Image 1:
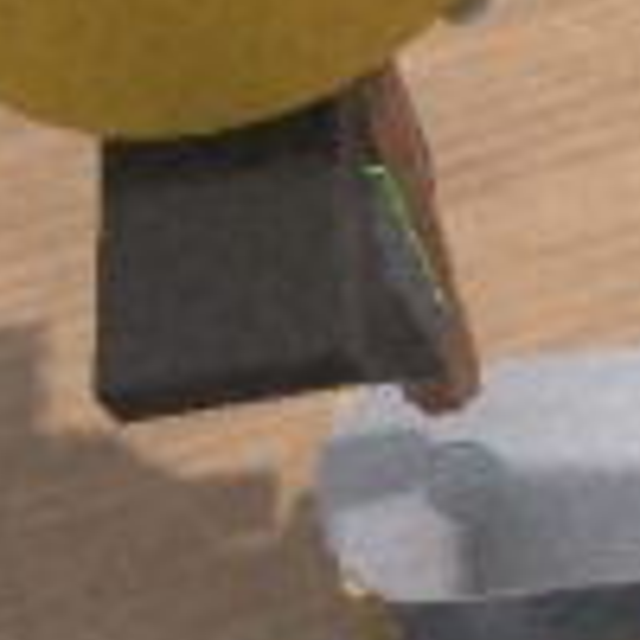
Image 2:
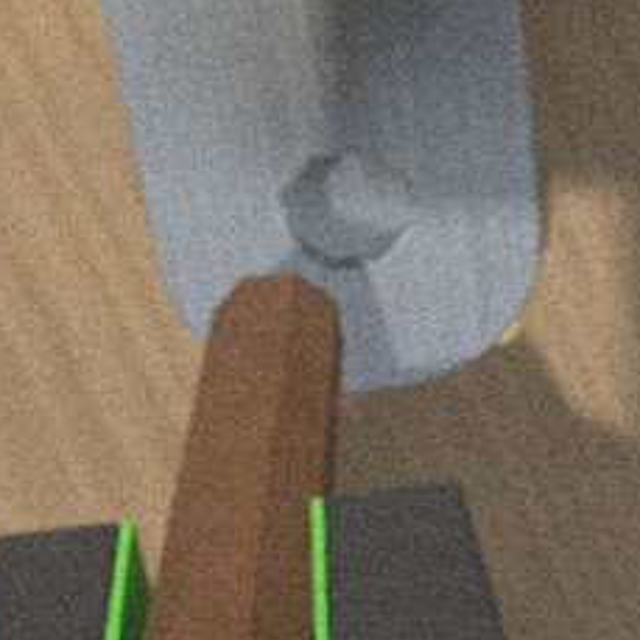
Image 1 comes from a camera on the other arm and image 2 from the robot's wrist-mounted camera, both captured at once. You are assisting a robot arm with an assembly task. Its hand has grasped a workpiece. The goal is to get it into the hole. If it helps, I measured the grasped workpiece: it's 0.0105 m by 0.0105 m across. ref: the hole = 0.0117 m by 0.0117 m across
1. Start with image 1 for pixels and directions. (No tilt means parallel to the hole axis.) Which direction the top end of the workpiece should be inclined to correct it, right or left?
It should be inclined to the right.
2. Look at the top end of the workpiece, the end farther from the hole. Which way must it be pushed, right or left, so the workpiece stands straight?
Right
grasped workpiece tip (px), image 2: [278, 326]
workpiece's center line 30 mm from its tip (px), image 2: [241, 594]
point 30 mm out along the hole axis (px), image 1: [437, 378]
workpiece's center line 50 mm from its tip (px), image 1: [368, 148]
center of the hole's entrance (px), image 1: [461, 479]
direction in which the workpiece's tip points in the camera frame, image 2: [0.08, -0.44, 0.90]
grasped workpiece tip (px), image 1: [442, 380]
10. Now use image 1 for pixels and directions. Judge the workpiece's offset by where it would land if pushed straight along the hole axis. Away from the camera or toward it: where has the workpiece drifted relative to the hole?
Away from it
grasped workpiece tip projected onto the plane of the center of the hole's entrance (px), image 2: [288, 220]
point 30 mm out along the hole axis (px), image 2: [345, 392]
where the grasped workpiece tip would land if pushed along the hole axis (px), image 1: [457, 444]
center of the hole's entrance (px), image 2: [347, 211]
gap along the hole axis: 19.1 mm
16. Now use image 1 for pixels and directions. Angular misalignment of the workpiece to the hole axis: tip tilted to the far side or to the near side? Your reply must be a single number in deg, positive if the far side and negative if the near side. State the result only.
-3
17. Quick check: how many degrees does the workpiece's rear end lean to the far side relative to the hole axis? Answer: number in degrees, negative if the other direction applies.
3
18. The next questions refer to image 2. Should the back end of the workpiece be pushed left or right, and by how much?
Right, 2°
